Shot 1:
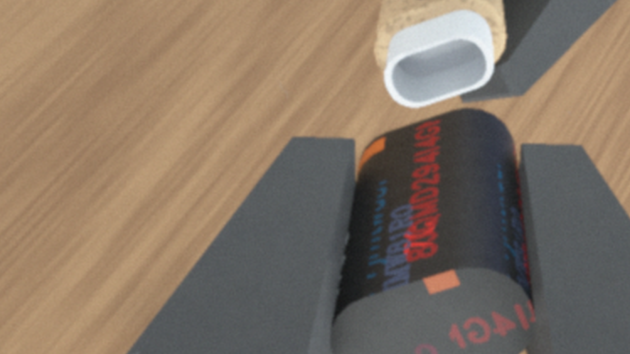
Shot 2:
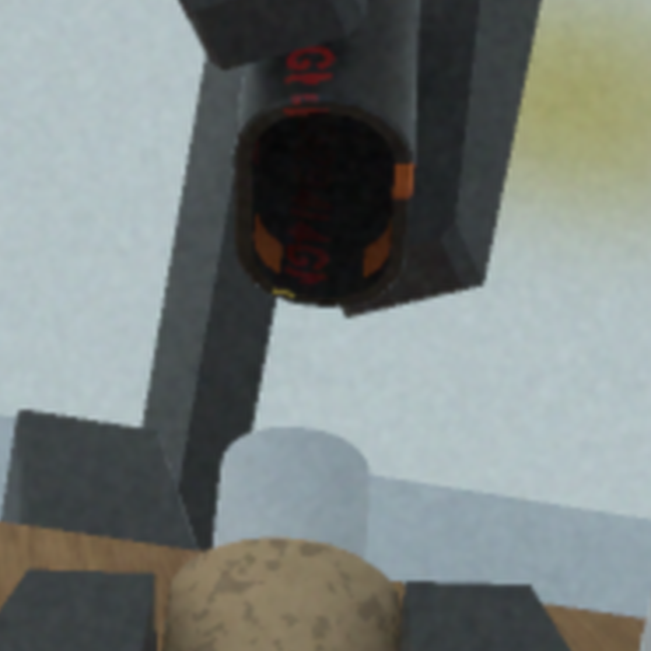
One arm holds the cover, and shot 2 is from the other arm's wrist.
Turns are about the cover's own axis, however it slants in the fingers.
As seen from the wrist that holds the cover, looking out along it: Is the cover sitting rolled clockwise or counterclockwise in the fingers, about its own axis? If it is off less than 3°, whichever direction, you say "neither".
counterclockwise
